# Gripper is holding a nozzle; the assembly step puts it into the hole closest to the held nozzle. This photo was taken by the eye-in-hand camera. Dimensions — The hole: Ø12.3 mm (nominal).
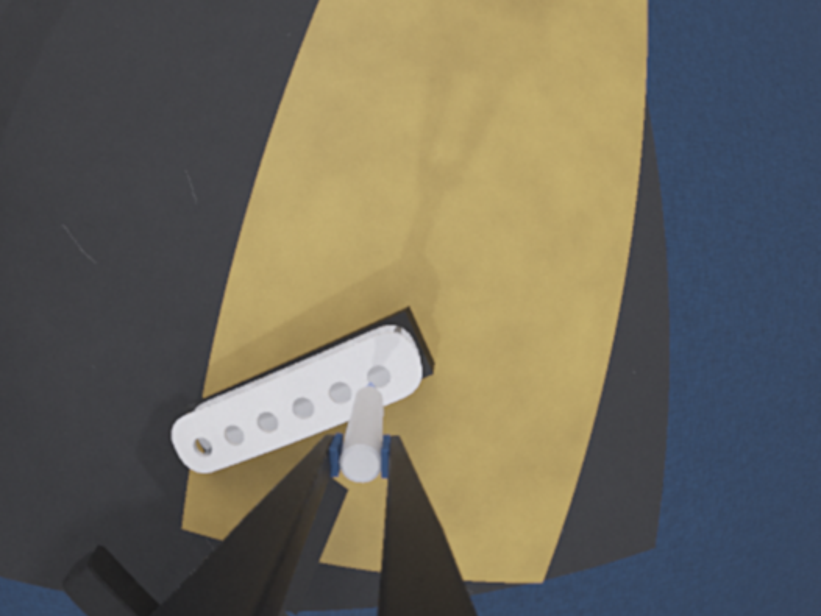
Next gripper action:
Tilt the nozzle's tail end 2 degrees left, pivoting on its tip. Move the nozzle 3.8 mm right and 2.7 mm toward the top of the picture. Then slide it straight in.
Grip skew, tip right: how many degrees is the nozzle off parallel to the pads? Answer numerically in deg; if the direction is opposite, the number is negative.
-2
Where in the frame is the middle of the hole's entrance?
[378, 377]
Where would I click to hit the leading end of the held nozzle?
[370, 384]
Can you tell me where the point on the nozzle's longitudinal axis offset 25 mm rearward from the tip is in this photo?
[369, 397]
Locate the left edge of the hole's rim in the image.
[366, 376]
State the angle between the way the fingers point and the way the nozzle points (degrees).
2
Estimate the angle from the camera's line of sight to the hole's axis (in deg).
13
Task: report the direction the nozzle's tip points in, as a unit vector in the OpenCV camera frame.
[-0.03, -0.02, 1.00]
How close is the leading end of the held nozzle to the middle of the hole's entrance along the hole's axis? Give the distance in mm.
Hard to tell when looking along the axis: probably 0 to 12 mm. A side view would settle it.
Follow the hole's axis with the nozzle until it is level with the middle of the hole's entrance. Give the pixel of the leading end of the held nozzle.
[371, 382]
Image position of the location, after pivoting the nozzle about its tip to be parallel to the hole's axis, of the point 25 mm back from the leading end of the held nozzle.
[367, 397]
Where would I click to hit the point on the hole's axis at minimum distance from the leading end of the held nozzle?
[378, 378]
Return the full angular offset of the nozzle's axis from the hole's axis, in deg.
2
